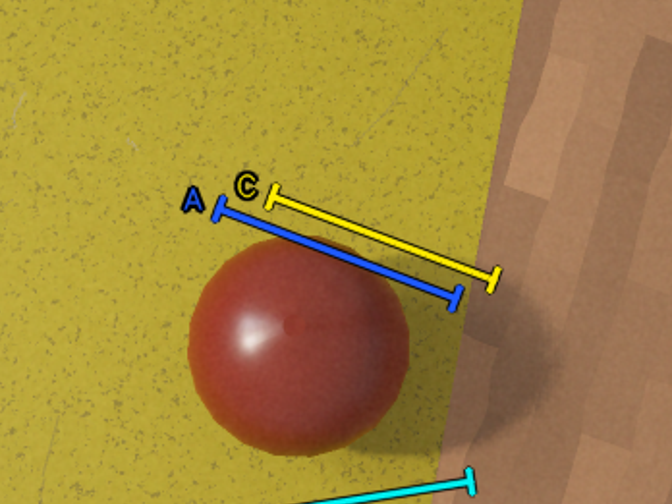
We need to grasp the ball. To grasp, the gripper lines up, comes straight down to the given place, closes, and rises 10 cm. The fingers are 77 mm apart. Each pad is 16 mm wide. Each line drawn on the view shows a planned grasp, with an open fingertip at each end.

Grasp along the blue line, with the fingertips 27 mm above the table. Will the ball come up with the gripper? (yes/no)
no
